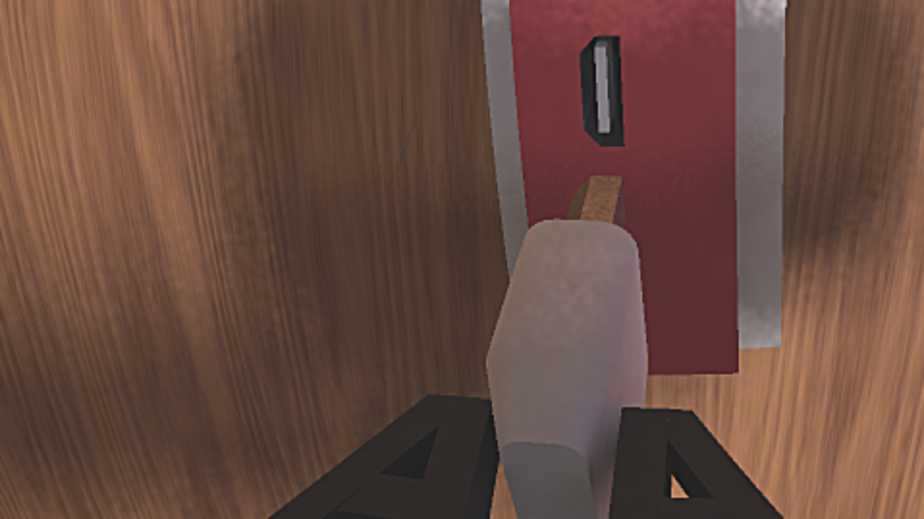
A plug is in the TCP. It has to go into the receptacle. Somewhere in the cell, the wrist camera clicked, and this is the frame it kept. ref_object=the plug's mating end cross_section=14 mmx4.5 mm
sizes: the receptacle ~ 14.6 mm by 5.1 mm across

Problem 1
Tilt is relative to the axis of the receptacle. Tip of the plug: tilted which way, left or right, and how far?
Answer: 2° to the right
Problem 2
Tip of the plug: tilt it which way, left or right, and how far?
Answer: 2° to the left
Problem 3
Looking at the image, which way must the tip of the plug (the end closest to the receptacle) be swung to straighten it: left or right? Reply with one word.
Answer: left
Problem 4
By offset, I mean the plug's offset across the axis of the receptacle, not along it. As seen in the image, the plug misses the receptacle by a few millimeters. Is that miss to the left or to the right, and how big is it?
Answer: To the right, 3.3 mm
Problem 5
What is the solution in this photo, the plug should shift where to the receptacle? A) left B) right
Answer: A
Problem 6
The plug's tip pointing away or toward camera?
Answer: toward
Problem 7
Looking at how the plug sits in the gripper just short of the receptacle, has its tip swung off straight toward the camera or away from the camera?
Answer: Its tip has swung 8° toward the camera.
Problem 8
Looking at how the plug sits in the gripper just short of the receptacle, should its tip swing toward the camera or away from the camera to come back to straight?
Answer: Its tip should swing 8° away from the camera.
